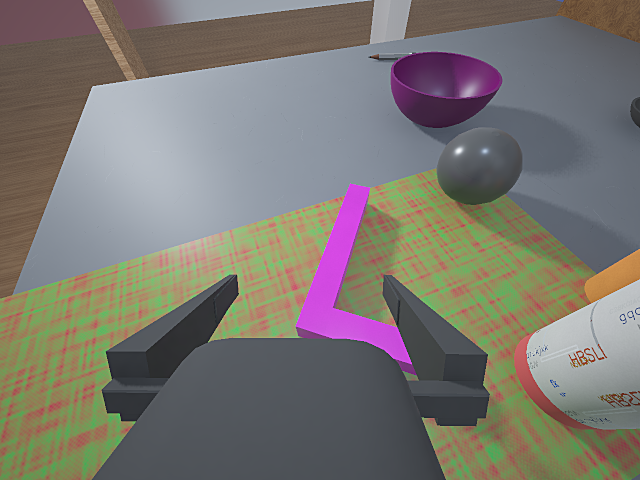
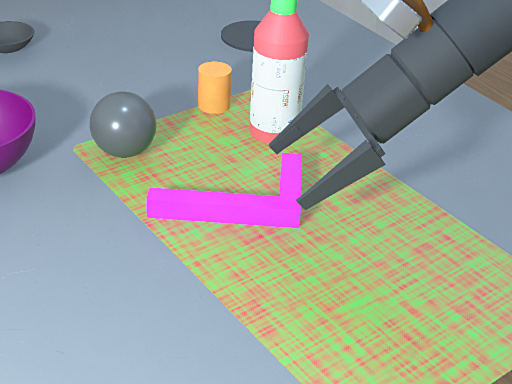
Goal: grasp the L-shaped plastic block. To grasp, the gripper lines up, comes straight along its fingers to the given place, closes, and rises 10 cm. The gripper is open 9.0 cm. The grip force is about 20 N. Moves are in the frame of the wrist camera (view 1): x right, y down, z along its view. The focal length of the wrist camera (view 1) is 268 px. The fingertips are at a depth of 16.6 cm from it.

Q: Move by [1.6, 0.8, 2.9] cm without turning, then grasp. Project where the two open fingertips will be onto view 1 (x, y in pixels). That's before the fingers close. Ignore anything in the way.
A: [272, 288] and [395, 288]

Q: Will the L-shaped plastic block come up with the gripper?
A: No.

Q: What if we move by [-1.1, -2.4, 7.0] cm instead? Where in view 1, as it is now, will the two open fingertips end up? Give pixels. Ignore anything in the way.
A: [249, 243] and [351, 243]

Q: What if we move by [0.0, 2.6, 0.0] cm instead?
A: [238, 325] and [383, 326]

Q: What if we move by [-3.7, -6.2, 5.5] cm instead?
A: [213, 198] and [321, 197]

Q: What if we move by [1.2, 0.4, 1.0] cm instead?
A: [261, 287] and [398, 287]

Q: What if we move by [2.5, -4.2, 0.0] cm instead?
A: [277, 216] and [422, 216]

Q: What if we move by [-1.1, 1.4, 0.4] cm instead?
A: [222, 304] and [364, 305]

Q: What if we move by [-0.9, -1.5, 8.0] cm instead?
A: [255, 253] and [353, 253]
